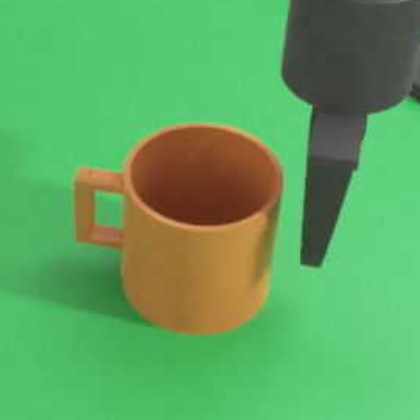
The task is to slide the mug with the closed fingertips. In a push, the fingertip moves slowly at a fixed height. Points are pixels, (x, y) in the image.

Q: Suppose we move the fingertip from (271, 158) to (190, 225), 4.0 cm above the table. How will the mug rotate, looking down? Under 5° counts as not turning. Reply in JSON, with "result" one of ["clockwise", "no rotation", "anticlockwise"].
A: {"result": "no rotation"}
